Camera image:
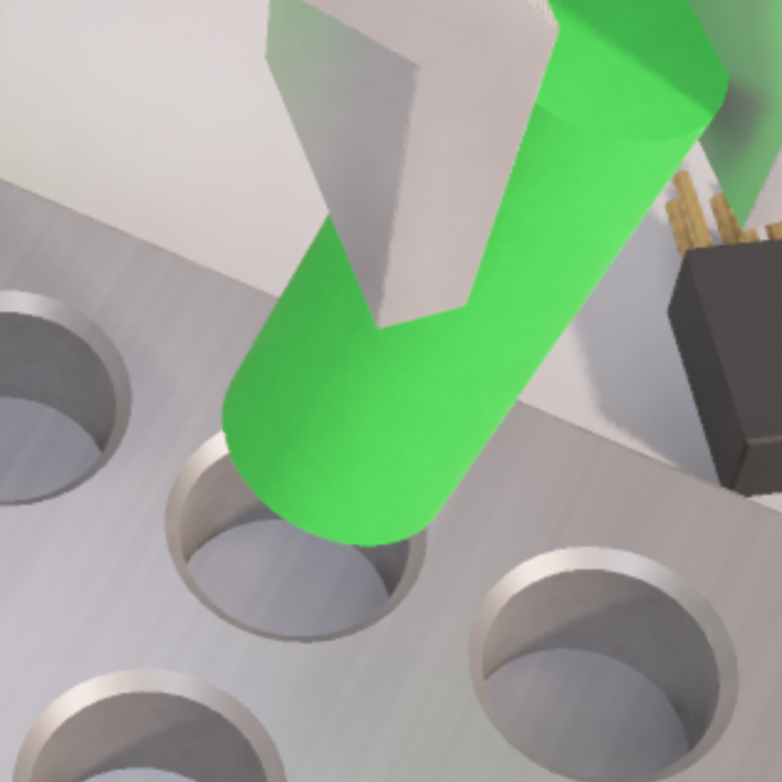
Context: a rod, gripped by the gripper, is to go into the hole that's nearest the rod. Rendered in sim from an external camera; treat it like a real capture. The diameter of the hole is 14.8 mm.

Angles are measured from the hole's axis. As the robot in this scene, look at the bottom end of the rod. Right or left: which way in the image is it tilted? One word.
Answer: left

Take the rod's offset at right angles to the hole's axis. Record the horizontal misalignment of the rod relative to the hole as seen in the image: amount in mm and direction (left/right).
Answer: 2 mm right

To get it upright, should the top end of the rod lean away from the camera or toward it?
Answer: toward

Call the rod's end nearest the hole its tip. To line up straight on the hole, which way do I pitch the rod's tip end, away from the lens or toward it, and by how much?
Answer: Away from the lens, 7°

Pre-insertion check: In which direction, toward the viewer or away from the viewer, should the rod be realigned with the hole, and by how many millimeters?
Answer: Away from the viewer, 3 mm

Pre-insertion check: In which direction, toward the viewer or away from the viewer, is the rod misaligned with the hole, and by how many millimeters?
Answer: Toward the viewer, 3 mm

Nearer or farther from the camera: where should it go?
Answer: farther
